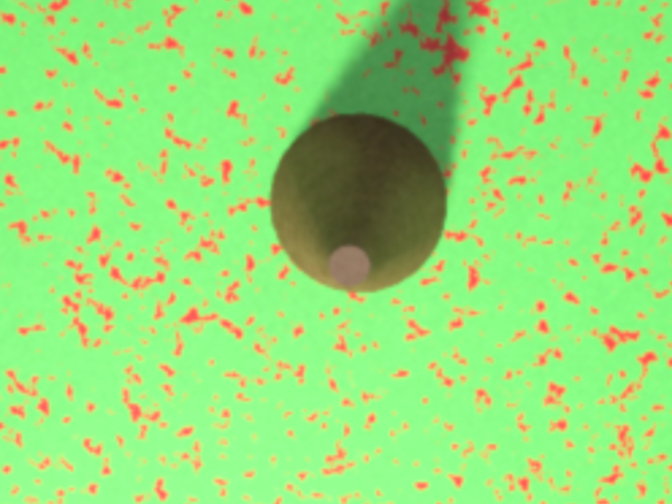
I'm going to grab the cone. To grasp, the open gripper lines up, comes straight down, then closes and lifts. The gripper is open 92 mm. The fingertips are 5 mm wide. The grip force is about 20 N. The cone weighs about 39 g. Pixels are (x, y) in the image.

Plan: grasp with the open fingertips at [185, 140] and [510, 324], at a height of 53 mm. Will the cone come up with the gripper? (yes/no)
yes
